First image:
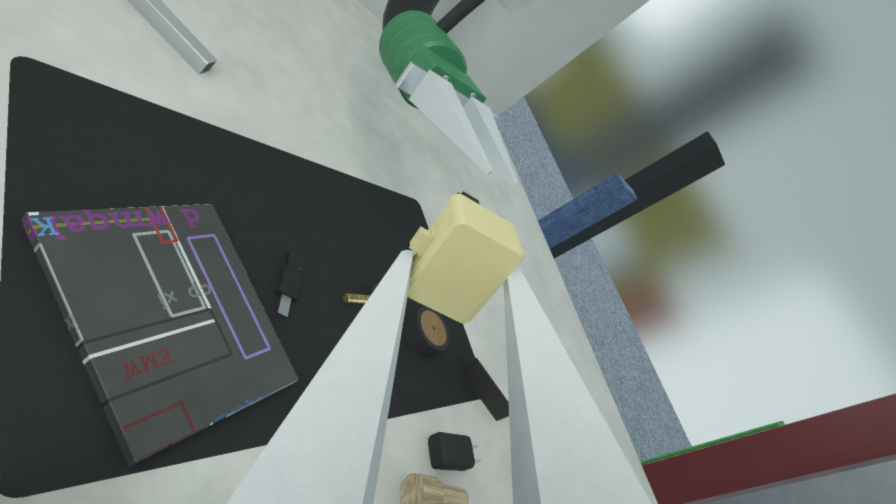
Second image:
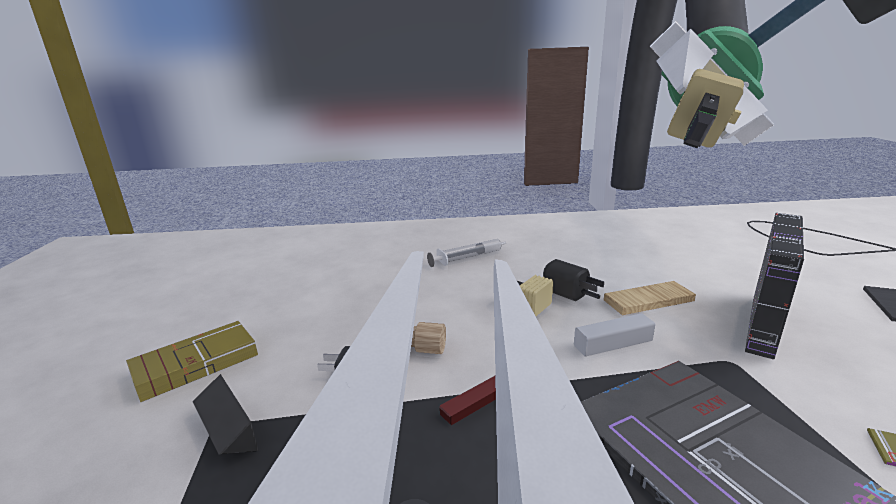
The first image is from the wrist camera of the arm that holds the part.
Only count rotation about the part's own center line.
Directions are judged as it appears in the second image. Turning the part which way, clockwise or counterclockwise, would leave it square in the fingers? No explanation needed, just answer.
clockwise
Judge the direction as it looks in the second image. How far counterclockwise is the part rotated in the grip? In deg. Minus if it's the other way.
27
